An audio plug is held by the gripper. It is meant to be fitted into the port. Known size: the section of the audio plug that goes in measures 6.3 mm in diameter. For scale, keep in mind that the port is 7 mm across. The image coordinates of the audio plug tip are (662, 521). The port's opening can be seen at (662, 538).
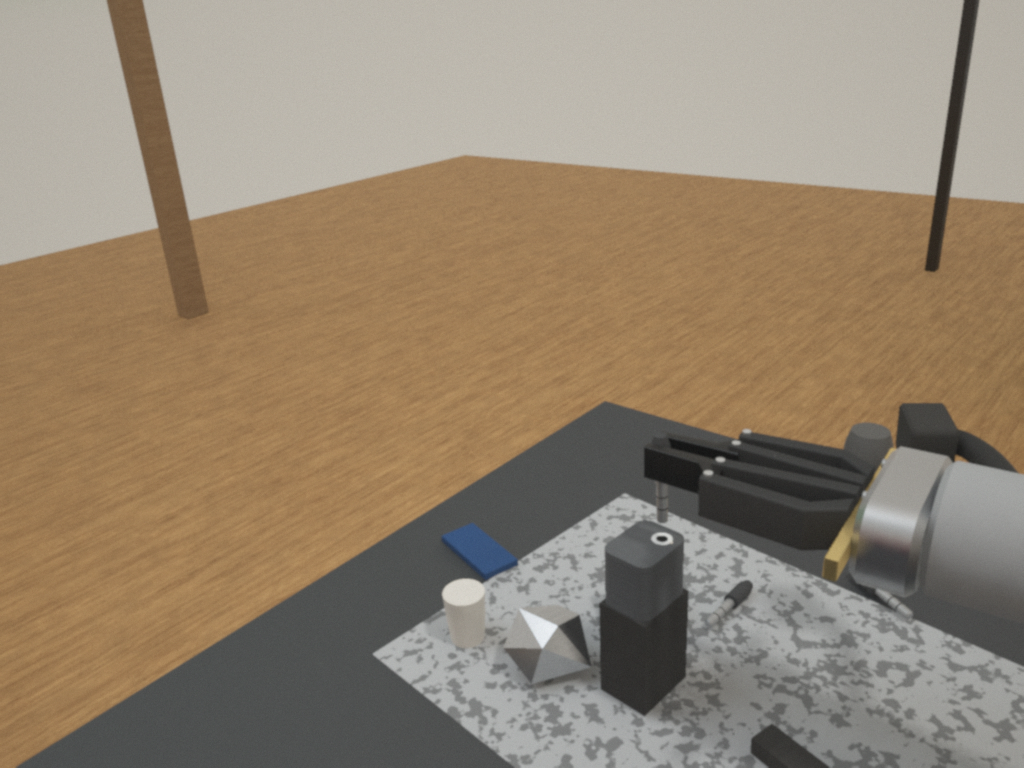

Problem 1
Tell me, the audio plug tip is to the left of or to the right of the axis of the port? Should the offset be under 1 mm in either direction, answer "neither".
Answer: neither
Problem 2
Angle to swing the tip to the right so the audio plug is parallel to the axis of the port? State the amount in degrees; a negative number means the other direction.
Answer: -2
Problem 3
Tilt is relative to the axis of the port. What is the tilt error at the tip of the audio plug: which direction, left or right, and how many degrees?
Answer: Right, 2°
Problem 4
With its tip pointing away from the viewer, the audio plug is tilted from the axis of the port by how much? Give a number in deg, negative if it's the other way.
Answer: -1
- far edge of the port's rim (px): (662, 535)
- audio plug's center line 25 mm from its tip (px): (661, 483)
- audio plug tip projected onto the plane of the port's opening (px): (662, 539)
